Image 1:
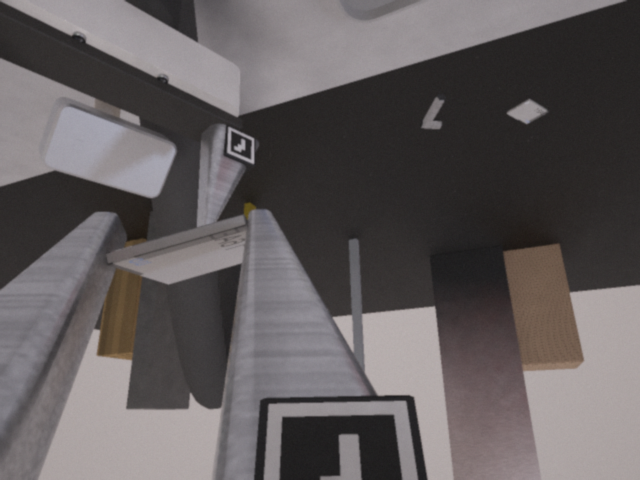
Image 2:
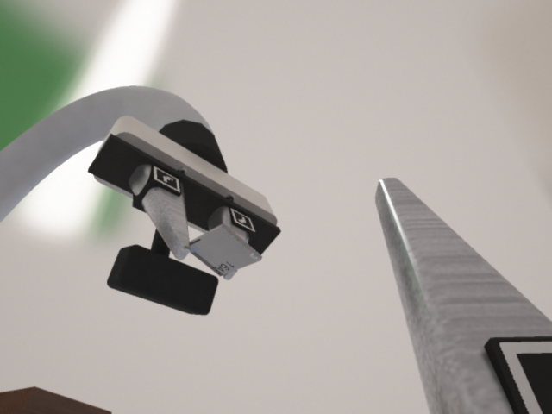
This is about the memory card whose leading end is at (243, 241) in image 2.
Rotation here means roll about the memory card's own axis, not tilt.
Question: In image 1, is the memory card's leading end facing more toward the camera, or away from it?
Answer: away

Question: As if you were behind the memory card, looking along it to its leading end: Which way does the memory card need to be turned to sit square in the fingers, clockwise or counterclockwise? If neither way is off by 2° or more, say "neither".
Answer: clockwise

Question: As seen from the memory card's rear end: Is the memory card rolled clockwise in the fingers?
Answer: no

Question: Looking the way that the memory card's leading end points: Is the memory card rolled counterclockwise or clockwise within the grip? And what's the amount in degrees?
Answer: 15° counterclockwise

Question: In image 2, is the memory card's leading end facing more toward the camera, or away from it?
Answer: toward
